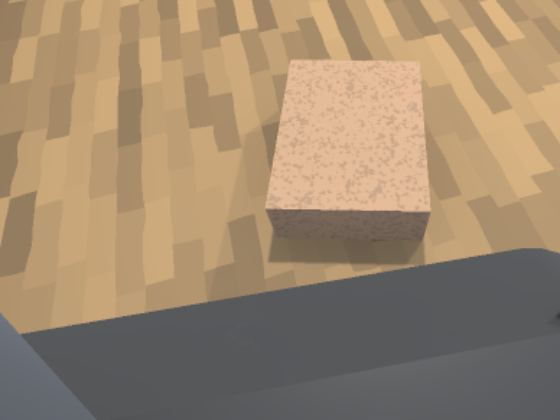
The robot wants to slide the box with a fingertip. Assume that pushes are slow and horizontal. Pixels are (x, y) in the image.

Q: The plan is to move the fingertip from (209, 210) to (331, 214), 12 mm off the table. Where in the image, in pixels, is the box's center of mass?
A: (352, 144)

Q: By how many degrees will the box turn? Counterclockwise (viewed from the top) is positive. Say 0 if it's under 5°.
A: 26
